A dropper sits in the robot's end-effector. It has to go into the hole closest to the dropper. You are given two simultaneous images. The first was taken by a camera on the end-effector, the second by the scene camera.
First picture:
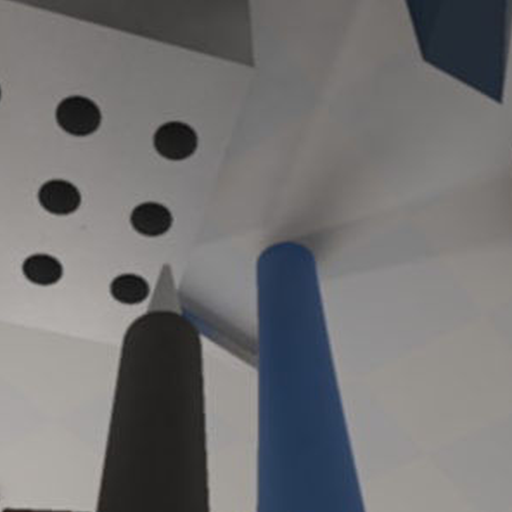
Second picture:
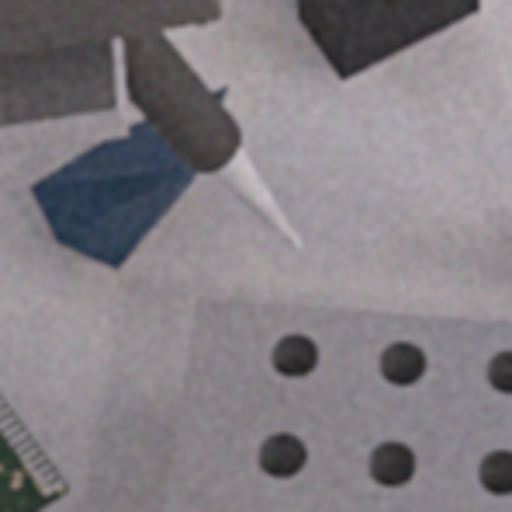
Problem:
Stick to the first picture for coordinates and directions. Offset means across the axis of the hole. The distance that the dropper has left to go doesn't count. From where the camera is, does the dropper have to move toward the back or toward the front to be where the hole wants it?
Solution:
front

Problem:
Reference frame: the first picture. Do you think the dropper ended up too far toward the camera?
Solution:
No

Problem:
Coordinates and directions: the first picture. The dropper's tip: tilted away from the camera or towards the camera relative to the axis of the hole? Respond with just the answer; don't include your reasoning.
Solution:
Away

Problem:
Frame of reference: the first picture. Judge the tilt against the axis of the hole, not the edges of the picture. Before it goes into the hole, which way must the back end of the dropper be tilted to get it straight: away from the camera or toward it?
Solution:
The back end must be tilted 20.3° away from the camera.

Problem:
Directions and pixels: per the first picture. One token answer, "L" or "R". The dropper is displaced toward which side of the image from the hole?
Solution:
L

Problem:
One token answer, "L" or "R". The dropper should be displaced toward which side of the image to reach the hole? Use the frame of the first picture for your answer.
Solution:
R
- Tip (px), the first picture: (166, 267)
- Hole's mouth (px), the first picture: (175, 141)
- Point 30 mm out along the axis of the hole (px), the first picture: (171, 231)
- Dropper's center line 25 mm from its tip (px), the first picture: (163, 319)
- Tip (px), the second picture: (297, 245)
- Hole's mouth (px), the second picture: (295, 355)
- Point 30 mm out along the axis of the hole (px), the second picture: (289, 267)
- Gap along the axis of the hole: 37.9 mm
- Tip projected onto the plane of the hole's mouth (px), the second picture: (304, 357)
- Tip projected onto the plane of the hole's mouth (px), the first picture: (171, 148)
